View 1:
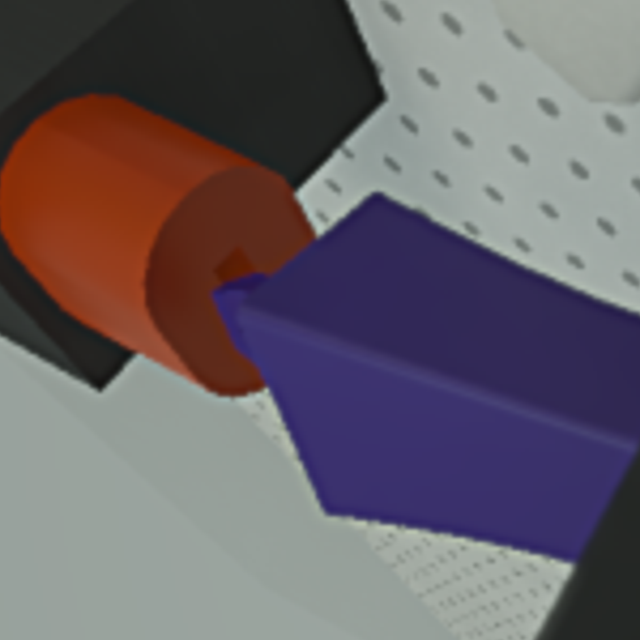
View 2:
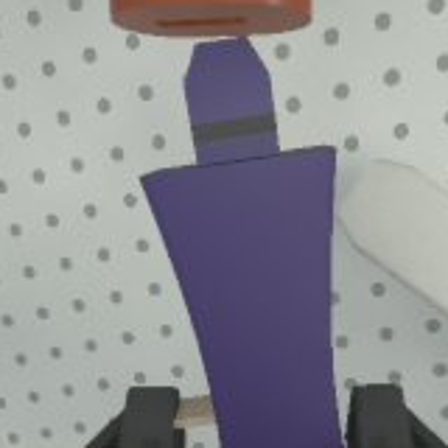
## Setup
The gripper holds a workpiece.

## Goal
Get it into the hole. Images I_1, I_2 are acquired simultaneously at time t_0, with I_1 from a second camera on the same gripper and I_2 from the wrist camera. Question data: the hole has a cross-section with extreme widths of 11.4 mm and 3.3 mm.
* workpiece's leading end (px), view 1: [229, 316]
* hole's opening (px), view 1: [251, 295]
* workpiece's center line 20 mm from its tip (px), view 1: [415, 378]
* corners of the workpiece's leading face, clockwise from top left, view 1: [210, 293], [223, 283], [247, 338], [235, 348]
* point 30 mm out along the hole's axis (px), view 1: [518, 434]
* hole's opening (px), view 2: [201, 22]
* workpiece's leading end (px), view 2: [220, 40]
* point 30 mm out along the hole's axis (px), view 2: [210, 265]
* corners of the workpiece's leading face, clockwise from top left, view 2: [194, 43], [246, 35], [246, 37], [195, 44]
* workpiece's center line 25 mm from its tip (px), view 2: [252, 248]
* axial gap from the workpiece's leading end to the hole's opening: 2.8 mm
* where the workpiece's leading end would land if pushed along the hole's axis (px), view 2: [220, 13]
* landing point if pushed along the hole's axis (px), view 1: [205, 303]

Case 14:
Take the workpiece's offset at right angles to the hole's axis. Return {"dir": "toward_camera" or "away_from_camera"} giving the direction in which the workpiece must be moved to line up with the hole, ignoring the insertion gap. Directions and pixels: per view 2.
{"dir": "away_from_camera"}

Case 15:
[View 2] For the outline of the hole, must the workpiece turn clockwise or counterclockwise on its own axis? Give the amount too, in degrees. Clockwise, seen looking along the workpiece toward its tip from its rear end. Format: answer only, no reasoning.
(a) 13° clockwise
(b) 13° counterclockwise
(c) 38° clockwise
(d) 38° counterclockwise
b

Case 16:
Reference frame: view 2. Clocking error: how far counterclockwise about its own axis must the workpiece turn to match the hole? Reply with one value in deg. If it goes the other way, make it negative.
13

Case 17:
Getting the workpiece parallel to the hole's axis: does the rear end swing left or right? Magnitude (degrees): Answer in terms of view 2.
8° left

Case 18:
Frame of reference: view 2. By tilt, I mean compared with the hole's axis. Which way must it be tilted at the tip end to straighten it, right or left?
right

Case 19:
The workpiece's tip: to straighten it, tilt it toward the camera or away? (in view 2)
Away, by 3°.

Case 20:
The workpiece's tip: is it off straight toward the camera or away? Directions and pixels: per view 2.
Toward, by 3°.

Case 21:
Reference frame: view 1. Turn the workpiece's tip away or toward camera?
toward
